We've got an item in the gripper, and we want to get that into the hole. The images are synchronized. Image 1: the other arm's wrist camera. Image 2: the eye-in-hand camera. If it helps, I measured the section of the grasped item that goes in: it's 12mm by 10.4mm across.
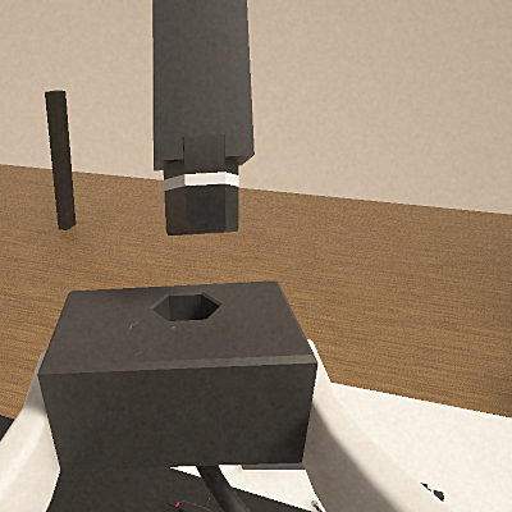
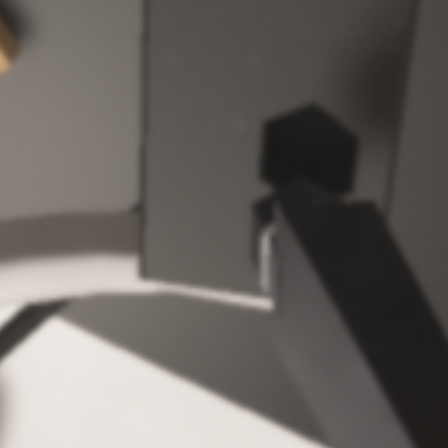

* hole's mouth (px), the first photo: [185, 305]
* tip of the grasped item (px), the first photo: [202, 233]
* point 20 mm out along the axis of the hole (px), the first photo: [183, 189]
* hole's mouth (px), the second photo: [309, 158]
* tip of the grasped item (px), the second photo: [297, 228]
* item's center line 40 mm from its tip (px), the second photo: [406, 424]
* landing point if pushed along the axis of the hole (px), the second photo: [307, 184]
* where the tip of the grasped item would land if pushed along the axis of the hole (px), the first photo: [202, 304]
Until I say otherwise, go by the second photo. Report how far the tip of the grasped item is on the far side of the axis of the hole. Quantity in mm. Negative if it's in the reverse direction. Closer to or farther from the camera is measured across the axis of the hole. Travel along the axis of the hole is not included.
3.0
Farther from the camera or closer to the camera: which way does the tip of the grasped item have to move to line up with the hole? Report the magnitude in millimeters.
closer, 3.0 mm
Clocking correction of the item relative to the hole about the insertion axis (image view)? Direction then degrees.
CW 3 deg
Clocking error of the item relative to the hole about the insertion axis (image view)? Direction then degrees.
CCW 3 deg
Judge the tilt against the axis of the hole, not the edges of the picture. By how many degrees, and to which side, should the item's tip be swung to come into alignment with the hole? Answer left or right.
19 degrees, right
